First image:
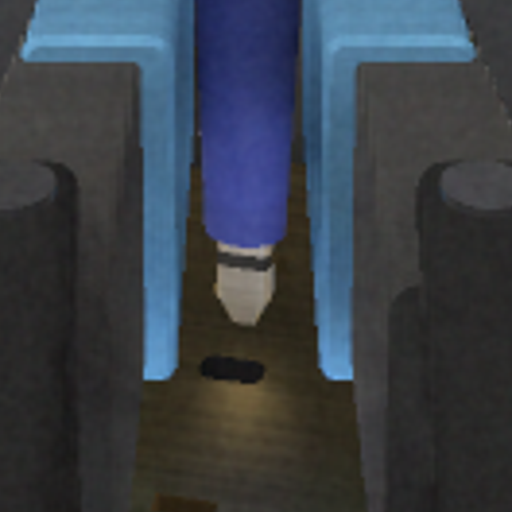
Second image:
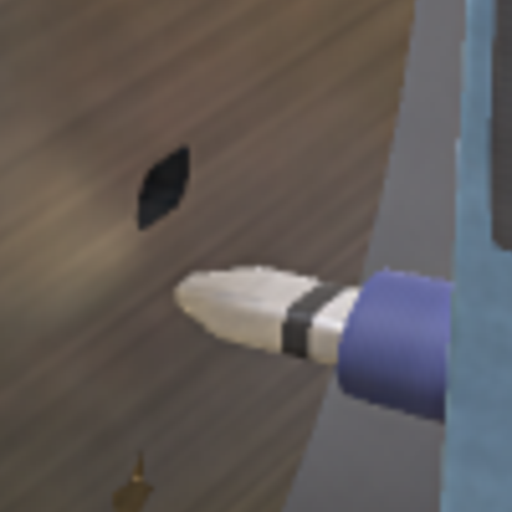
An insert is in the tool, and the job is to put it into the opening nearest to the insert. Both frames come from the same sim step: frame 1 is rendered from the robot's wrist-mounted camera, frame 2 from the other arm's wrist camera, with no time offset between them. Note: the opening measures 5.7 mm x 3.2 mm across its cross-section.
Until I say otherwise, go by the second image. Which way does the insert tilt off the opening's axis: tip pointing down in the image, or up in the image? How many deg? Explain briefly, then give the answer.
Tip at (186, 289)
10 mm back along its center line: (386, 337)
If it were straight, that would be at (387, 343)
The difference has a component of 5.3 px up in the image
At about 22.08 px/mm, that's 5.3 / 22.08 = 0.2 mm
Its back end leans asin(0.2 / 10) = 1° that way, so its tip points down in the image
Final answer: 1° down

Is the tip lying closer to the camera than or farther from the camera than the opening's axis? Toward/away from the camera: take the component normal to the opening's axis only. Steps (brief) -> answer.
The second image: tip at (186, 289), opening at (163, 187)
The first image: tip at (244, 319), opening at (232, 369)
Let g be the gap along the axis, d the offset away from the second image's camera, and s the offset downward in the second image
s ≈ 4.3 mm
In the second image it looks 2.2 mm out along the axis: 0.93 g + 0.36 d = 2.2
In the first image it looks 1.0 mm across the axis (right is positive): -0.81 d + 0.59 s = 1.0
Solving: g = 1.6 mm, d = 1.9 mm
Final answer: farther
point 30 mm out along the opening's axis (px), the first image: (232, 44)
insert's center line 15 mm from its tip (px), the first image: (245, 167)
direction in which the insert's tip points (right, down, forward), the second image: [-0.83, -0.23, 0.51]
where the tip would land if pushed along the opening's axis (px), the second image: (153, 281)
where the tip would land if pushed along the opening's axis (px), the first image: (243, 336)
